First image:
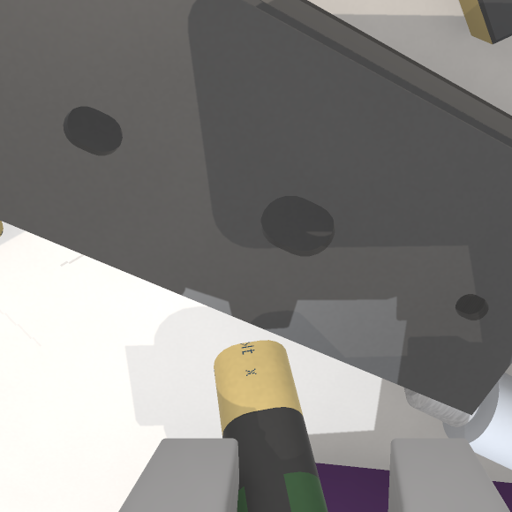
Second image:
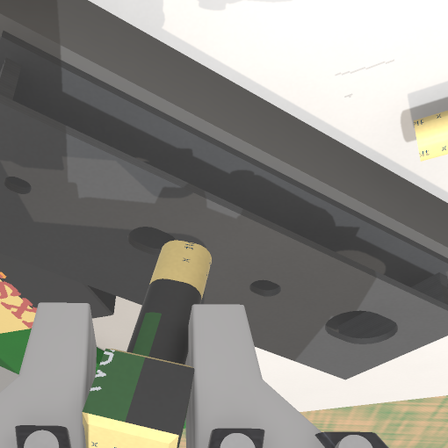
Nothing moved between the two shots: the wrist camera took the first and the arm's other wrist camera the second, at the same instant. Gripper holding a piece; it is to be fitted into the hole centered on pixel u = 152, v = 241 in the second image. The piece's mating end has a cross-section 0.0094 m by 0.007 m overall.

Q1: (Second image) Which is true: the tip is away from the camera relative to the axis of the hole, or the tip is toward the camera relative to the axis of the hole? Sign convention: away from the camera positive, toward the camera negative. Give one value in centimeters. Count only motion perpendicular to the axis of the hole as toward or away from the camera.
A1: -1.28

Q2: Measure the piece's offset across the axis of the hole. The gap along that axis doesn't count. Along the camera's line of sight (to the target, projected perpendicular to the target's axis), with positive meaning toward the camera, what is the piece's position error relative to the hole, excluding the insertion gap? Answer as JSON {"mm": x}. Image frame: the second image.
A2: {"mm": 12.8}

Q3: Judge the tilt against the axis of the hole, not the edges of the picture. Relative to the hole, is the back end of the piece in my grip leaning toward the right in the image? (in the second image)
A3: No

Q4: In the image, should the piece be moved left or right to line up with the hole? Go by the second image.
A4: Left

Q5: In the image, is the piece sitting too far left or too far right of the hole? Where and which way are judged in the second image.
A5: Right

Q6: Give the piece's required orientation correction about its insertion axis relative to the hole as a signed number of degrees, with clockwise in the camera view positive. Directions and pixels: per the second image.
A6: 29°

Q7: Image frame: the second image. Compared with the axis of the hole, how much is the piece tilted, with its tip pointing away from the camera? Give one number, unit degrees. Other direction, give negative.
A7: 12

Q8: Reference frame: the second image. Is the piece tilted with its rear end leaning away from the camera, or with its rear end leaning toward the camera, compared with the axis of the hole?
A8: Toward

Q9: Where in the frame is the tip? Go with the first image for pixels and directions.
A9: (250, 361)

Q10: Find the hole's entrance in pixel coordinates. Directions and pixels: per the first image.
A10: (298, 226)

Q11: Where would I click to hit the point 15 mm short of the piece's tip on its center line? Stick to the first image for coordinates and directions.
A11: (271, 468)

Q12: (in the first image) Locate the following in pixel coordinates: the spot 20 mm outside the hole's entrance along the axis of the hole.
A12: (307, 304)

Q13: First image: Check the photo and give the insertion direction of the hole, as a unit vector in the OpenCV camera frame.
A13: [-0.08, -0.35, 0.93]

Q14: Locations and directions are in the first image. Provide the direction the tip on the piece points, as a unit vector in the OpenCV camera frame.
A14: [-0.23, -0.52, 0.82]

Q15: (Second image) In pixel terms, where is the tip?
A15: (186, 256)

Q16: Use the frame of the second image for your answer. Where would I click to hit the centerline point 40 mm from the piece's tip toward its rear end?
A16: (130, 441)

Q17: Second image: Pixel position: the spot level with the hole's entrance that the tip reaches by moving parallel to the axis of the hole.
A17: (189, 202)

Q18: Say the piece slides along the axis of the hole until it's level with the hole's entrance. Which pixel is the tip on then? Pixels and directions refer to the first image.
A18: (252, 306)
